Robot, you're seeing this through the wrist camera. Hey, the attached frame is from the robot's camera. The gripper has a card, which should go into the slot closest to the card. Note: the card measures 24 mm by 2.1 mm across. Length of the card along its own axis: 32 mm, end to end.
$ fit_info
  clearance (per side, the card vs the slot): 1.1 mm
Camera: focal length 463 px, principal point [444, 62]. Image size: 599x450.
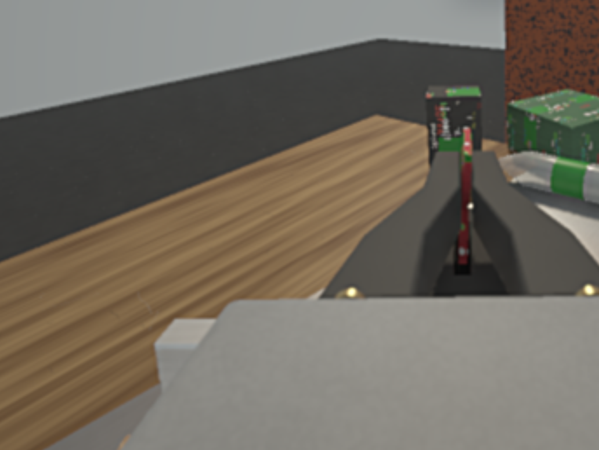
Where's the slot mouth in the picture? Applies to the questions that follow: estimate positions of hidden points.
[462, 245]

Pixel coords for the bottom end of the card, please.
[462, 240]

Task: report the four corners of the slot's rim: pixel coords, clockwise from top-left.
[456, 222], [469, 222], [469, 274], [454, 274]

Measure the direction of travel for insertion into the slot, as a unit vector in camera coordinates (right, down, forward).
[0.04, 0.98, 0.21]

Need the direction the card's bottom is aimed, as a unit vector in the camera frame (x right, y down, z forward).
[-0.04, 0.99, 0.16]

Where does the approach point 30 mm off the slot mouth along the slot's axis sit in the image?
[459, 152]

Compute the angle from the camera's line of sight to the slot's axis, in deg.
56.5°

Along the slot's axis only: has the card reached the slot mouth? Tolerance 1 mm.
Yes

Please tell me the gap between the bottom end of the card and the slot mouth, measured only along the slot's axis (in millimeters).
0.8 mm

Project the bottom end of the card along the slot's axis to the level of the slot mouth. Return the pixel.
[462, 243]

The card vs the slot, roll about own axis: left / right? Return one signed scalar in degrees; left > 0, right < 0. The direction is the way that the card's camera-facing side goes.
-0.9

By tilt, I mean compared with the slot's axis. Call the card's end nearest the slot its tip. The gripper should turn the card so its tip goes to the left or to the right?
So the tip goes to the right.

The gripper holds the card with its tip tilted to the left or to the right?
The tip is tilted to the left.

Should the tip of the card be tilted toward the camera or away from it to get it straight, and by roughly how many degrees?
Away from the camera, 3.0°

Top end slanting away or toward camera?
away
